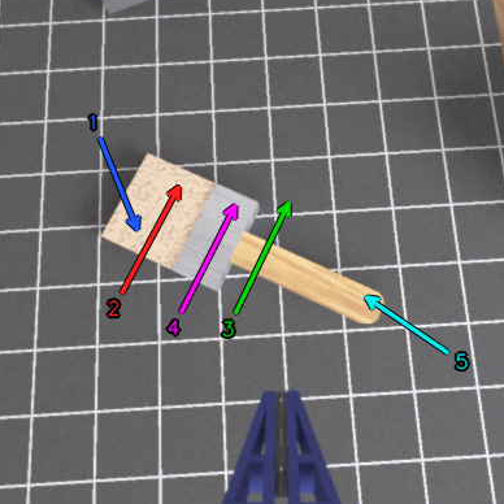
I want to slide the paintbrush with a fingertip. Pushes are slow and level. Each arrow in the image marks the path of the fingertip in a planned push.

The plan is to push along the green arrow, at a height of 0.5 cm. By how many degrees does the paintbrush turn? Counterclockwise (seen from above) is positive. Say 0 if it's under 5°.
37

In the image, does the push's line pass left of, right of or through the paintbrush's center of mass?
Right of it

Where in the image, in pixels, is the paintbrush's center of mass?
(224, 241)

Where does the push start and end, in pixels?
From (235, 312) to (288, 203)
